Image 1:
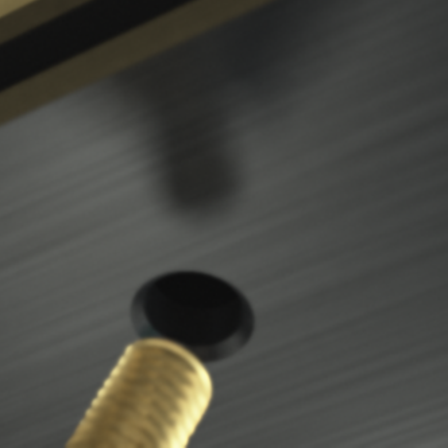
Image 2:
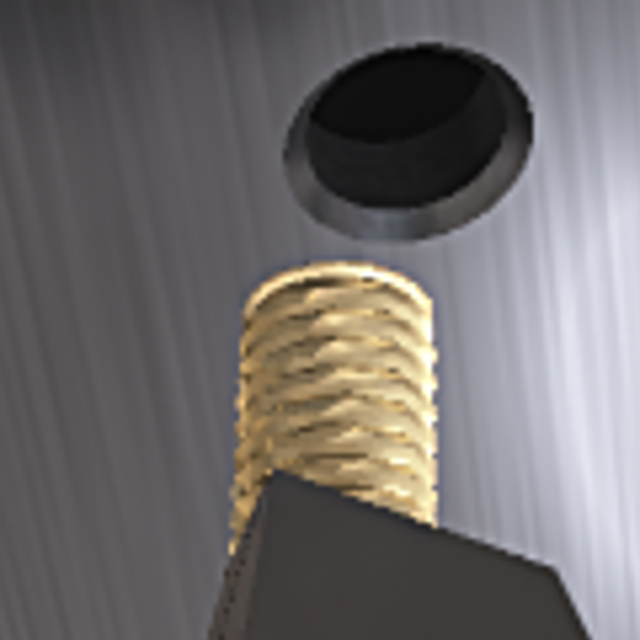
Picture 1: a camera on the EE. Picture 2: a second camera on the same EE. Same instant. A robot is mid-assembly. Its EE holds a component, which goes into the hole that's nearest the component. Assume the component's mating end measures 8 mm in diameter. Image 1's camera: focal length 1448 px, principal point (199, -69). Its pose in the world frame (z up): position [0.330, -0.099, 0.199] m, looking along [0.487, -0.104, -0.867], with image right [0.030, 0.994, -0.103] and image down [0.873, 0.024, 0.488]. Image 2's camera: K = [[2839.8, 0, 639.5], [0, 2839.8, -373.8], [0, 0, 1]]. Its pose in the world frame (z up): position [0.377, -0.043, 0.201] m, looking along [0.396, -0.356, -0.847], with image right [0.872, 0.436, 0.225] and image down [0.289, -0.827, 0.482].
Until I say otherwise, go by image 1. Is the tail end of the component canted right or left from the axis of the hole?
left
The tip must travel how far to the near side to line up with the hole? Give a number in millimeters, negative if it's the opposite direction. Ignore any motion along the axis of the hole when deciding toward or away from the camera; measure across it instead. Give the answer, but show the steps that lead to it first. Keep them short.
Image 1: tip at (169, 374), hole at (192, 317)
Image 2: tip at (337, 310), hole at (410, 145)
Let g be the gap along the axis, d the offset away from image 1's camera, and s the offset to the right in image 1
s ≈ -1.2 mm
In image 1 it looks 4.7 mm out along the axis: 0.7 g + 0.71 d = 4.7
In image 2 it looks -4.5 mm across the axis (right is positive): 0.73 d + 0.69 s = -4.5
Solving: g = 11.8 mm, d = -5.0 mm
Final answer: -5.0
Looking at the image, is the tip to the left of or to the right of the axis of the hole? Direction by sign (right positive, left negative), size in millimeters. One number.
-1.2
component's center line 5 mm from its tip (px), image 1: (143, 416)
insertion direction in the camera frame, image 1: [0.10, -0.49, 0.87]
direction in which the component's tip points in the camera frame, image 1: [0.40, -0.43, 0.81]
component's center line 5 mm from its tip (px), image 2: (335, 419)
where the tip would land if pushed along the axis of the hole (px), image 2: (302, 128)
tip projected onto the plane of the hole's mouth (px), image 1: (185, 275)
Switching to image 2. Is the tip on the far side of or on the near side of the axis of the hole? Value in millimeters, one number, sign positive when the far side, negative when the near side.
-2.4
